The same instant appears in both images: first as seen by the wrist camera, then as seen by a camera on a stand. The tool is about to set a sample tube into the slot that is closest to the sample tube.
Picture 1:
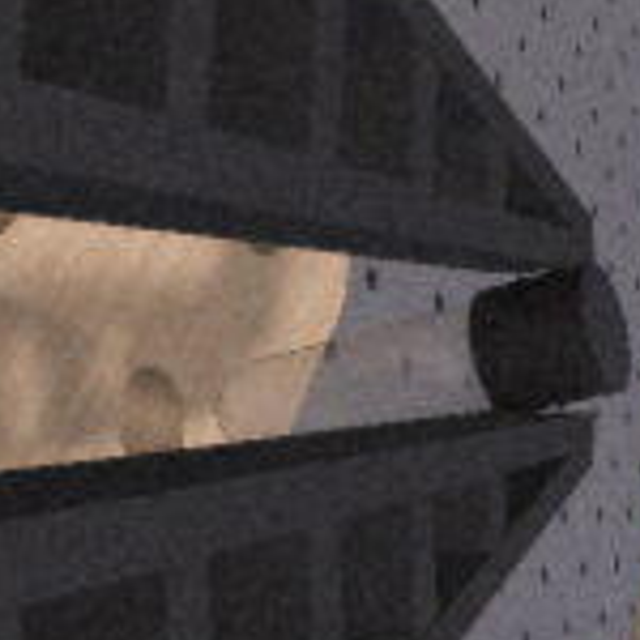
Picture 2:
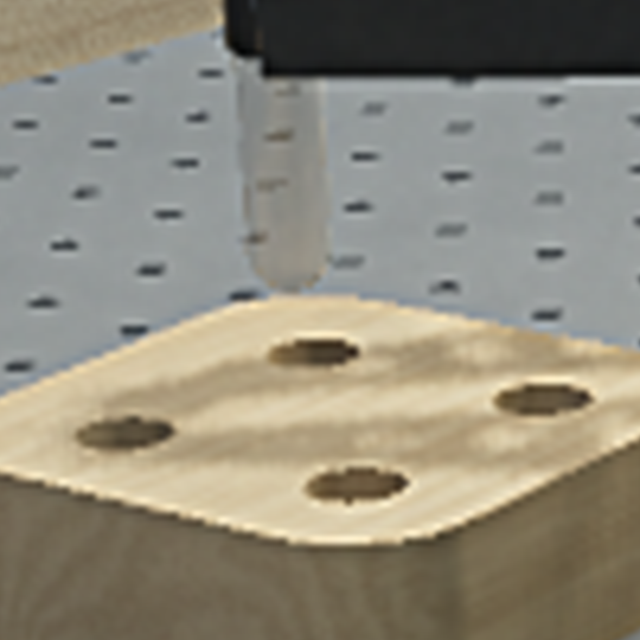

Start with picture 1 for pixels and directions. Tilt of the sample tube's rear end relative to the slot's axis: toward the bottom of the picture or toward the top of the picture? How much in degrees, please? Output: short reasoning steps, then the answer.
Tip at (226, 418)
30 mm back along its center line: (531, 344)
If it were straight, that would be at (539, 405)
The difference has a component of 61.2 px toward the top of the picture
At about 12.8 px/mm, that's 61.2 / 12.8 = 4.8 mm
Its rear end leans asin(4.8 / 30) = 9° that way, so its tip points toward the bottom of the picture
So: Up, 9°
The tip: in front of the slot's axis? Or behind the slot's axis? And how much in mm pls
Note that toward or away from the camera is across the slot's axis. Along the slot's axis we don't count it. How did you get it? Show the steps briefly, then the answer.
Picture 1: tip at (226, 418), slot at (152, 421)
Picture 2: tip at (291, 286), slot at (312, 353)
Let g be the gap along the axis, d the offset away from picture 1's camera, and s the offset downward in picture 1
s ≈ -0.1 mm
In picture 1 it looks 6.7 mm out along the axis: 0.77 g + 0.63 d = 6.7
In picture 2 it looks -1.6 mm across the axis (right is positive): -1.0 d - 0.02 s = -1.6
Solving: g = 7.4 mm, d = 1.6 mm
So: Behind, 1.6 mm
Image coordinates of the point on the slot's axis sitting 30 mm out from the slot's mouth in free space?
(447, 410)
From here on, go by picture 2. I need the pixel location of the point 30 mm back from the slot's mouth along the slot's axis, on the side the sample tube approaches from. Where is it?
(291, 68)
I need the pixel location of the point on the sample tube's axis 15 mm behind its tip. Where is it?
(283, 151)
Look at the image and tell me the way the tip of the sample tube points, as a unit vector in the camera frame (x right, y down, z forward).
[0.09, 0.94, 0.34]
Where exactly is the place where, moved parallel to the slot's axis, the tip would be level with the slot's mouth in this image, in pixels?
(296, 354)
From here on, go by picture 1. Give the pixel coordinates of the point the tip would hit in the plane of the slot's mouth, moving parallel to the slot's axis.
(163, 420)
